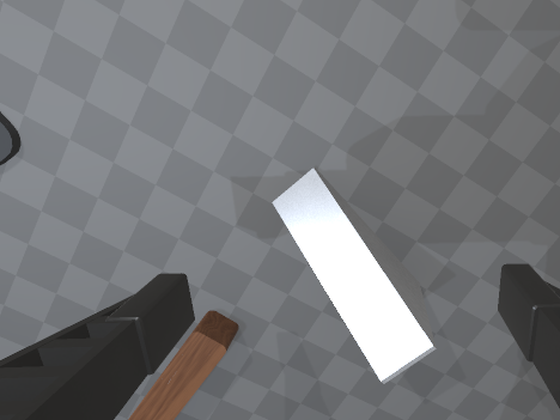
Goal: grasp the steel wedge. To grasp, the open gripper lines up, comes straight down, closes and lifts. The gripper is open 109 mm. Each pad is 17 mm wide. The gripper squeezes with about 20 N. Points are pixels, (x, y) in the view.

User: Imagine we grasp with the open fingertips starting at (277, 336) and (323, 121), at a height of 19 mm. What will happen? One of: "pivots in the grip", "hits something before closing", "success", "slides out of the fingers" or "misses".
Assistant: slides out of the fingers
